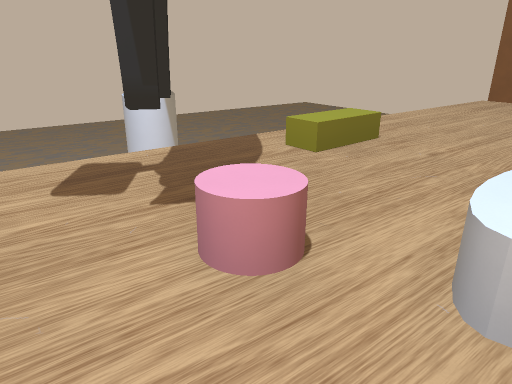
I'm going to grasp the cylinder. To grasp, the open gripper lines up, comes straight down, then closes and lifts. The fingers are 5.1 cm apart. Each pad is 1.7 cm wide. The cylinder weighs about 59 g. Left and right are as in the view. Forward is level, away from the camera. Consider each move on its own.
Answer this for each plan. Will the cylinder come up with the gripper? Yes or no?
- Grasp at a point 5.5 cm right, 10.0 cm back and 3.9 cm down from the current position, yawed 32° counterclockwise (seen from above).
No
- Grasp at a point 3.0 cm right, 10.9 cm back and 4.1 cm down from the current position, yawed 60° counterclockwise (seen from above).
No
